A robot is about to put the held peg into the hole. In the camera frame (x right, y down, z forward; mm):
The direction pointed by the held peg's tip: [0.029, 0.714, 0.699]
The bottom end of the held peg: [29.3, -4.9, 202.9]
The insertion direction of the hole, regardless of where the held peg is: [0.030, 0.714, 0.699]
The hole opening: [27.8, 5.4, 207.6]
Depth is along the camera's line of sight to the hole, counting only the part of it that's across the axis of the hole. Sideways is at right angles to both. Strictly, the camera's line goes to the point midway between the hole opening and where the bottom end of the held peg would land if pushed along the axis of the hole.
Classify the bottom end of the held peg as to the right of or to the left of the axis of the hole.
right

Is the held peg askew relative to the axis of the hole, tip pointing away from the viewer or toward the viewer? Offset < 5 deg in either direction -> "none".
none

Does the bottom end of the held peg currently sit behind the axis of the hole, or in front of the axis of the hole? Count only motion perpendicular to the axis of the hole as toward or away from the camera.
behind
